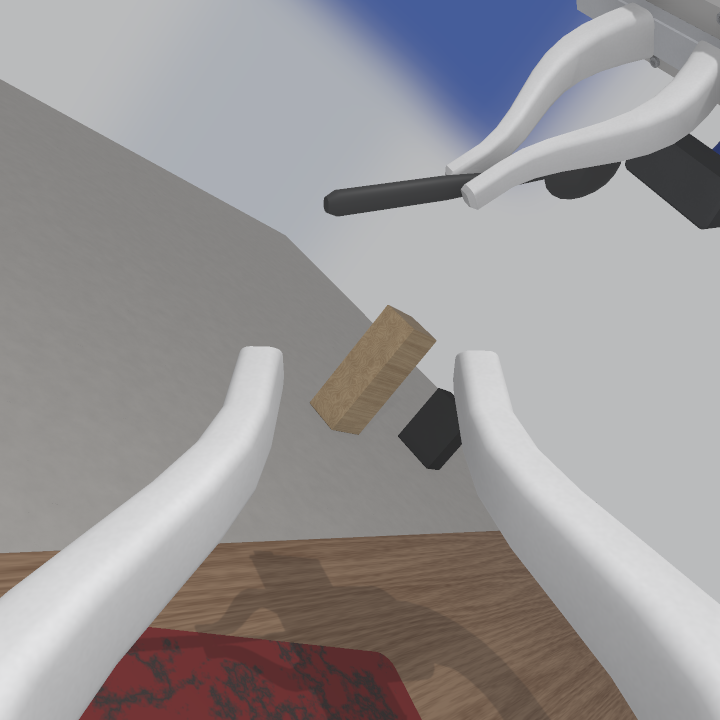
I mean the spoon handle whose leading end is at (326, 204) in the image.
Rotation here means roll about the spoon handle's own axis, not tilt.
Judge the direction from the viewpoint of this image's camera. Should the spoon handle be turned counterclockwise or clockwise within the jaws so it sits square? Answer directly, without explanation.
Clockwise
